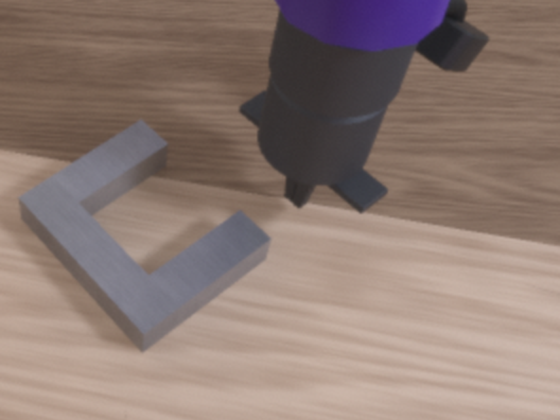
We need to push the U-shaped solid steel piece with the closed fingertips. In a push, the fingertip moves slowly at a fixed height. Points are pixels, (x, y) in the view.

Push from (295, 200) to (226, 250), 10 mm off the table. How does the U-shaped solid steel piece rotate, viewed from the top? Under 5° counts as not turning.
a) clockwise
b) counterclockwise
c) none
a
